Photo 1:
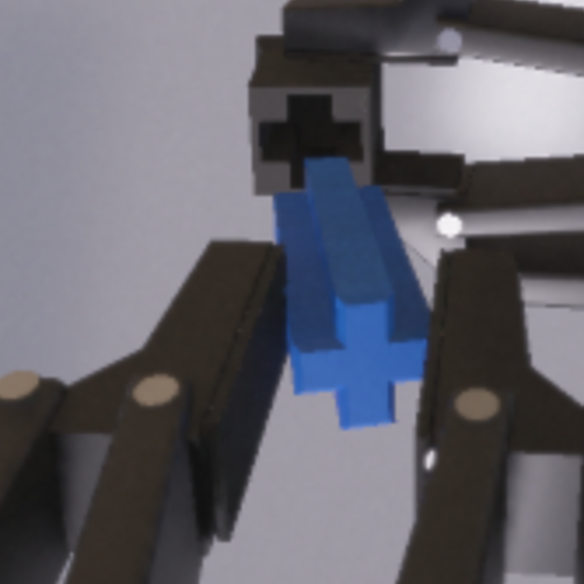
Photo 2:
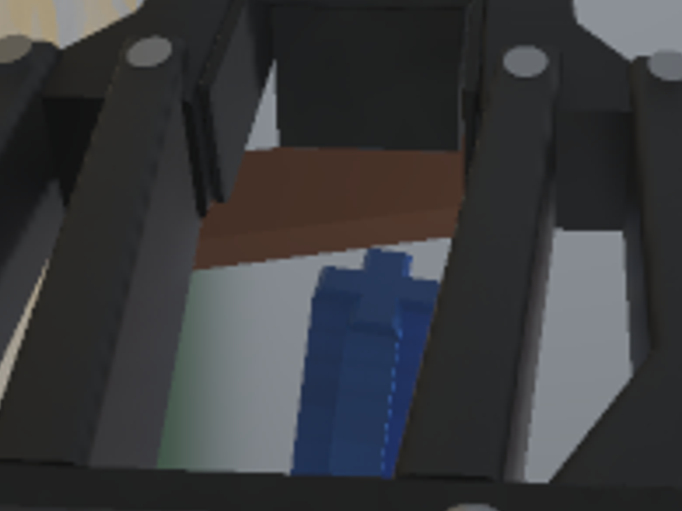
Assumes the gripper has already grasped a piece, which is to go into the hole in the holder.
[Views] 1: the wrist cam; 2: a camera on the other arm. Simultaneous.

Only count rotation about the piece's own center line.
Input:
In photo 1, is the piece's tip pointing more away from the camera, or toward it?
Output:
Away

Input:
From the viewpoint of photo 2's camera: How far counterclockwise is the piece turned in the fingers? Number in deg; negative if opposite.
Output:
-1

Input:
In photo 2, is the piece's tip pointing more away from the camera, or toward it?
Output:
Toward
